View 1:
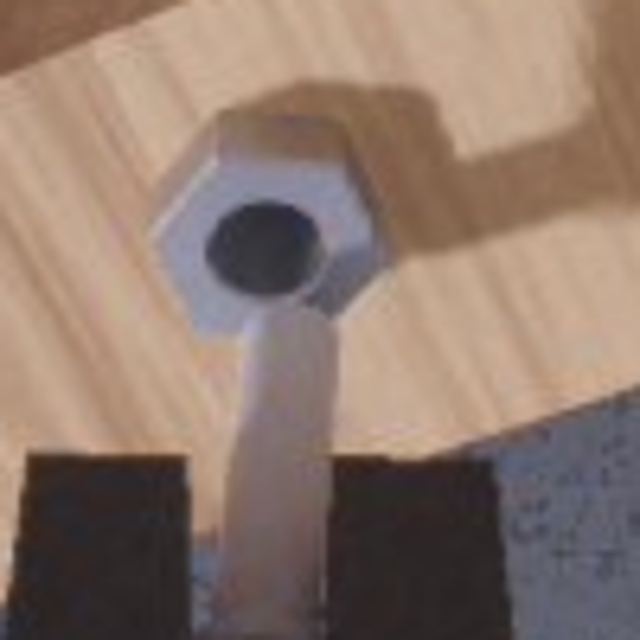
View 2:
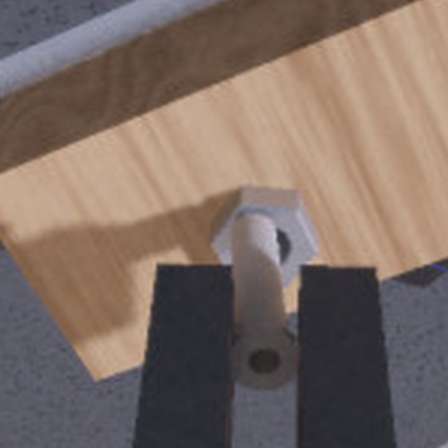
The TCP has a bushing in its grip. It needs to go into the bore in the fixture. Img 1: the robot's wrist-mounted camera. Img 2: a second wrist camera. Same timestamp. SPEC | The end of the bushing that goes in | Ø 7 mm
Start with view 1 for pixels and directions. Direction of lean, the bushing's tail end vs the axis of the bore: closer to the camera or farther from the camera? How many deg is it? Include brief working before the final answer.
Leading end at (291, 342)
20 mm back along its center line: (272, 538)
If it were straight, that would be at (291, 525)
The difference has a component of 13.5 px farther from the camera
At about 12.09 px/mm, that's 13.5 / 12.09 = 1.1 mm
Its tail end leans asin(1.1 / 20) = 3° that way, so its leading end points closer to the camera
So: 3 degrees farther
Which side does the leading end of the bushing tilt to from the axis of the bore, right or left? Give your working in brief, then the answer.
Leading end at (291, 342)
20 mm back along its center line: (272, 538)
If it were straight, that would be at (291, 525)
The difference has a component of 18.8 px left
At about 15.72 px/mm, that's 18.8 / 15.72 = 1.2 mm
Its tail end leans asin(1.2 / 20) = 3° that way, so its leading end points right
So: right
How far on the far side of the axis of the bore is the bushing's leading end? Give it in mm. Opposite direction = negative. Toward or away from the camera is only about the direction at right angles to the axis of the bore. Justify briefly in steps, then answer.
View 1: leading end at (291, 342), bore at (267, 253)
View 2: leading end at (252, 234), bore at (264, 248)
Let g be the gap along the axis, d the offset away from view 1's camera, and s the offset to the right in view 1
s ≈ 1.6 mm
In view 1 it looks 6.1 mm out along the axis: 0.55 g + 0.83 d - 0.01 s = 6.1
In view 2 it looks -2.2 mm out along the axis: 0.55 g - 0.84 d + 0.01 s = -2.2
Solving: g = 3.6 mm, d = 5.0 mm
So: +5.0
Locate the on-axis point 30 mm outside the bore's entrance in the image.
(265, 530)
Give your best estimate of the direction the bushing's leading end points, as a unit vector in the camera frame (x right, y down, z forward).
[0.09, -0.69, 0.72]
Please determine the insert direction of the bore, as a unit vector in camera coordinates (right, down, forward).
[0.03, -0.65, 0.76]
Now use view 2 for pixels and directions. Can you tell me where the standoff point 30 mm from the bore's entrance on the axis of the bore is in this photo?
(262, 370)
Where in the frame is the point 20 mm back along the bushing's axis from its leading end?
(259, 305)
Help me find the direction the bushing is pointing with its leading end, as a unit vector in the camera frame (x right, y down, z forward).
[-0.03, -0.55, 0.84]
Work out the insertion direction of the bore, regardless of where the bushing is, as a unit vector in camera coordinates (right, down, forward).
[0.03, -0.60, 0.80]
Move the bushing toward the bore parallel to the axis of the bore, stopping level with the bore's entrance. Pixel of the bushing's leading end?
(253, 221)
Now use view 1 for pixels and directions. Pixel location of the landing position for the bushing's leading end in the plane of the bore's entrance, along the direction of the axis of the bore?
(290, 312)
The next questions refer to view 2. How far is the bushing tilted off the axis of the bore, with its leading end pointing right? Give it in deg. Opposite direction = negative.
-3
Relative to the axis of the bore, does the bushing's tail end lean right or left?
right
